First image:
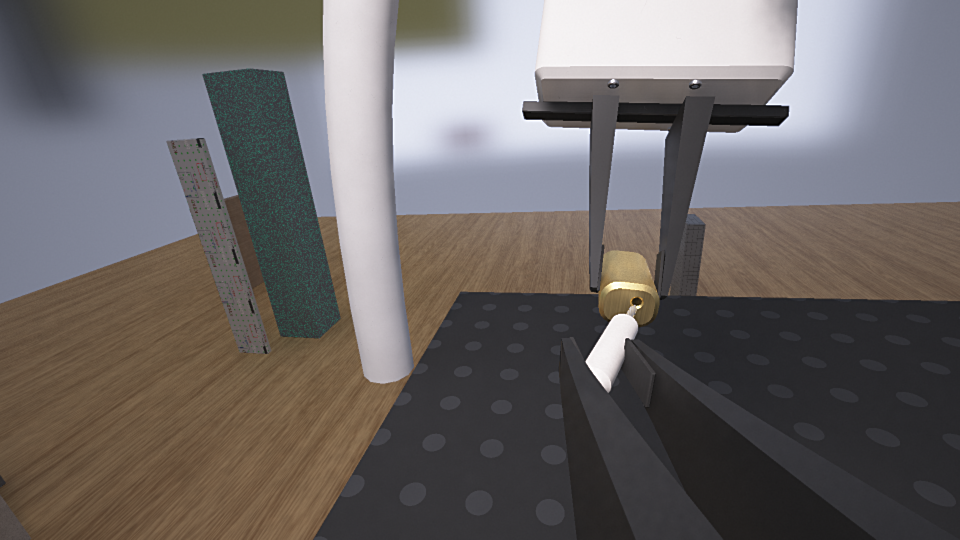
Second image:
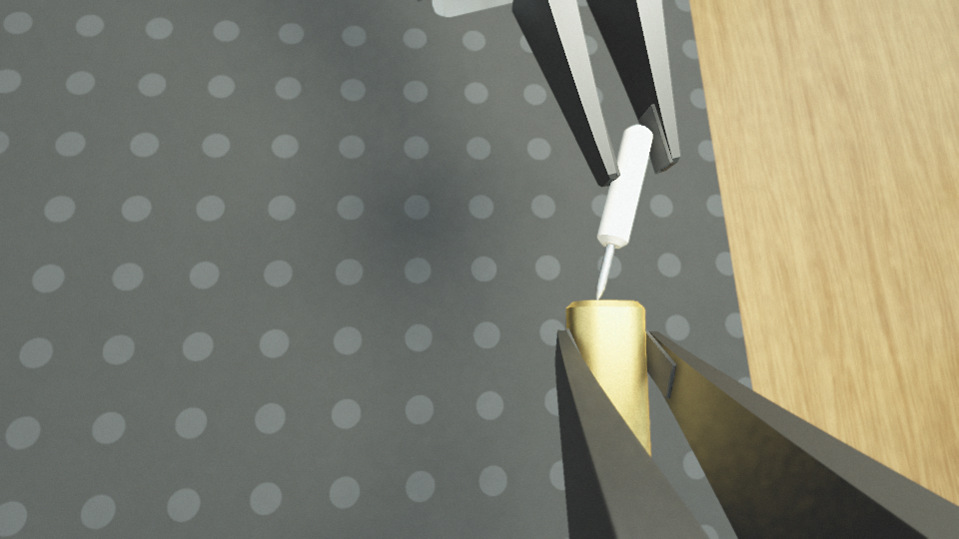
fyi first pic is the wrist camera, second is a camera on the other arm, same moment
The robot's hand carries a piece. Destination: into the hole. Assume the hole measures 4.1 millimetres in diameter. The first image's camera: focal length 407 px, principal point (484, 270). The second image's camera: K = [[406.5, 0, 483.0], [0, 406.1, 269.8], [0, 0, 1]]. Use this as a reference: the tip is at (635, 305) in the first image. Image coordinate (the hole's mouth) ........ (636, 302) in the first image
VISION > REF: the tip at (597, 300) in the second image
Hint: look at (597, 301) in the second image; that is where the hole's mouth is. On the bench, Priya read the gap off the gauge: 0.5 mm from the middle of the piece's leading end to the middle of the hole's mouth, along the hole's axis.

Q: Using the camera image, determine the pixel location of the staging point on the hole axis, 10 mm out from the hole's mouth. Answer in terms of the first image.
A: (639, 312)
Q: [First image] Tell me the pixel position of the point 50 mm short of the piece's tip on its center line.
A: (604, 361)
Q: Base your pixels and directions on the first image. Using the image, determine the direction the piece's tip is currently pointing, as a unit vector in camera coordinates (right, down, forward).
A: [0.50, -0.30, 0.81]
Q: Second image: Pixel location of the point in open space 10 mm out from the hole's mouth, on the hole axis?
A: (596, 272)
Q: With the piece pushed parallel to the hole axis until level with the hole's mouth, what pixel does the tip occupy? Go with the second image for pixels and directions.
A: (597, 301)
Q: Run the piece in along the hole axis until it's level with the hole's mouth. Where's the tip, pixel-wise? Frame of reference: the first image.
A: (635, 304)
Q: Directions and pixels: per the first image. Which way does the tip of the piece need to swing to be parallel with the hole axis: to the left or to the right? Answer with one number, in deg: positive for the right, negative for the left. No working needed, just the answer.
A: -15
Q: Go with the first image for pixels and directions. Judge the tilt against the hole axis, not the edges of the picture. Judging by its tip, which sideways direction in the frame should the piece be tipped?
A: Left
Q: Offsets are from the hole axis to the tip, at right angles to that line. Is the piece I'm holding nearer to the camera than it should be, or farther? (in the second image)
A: It's farther than it should be.
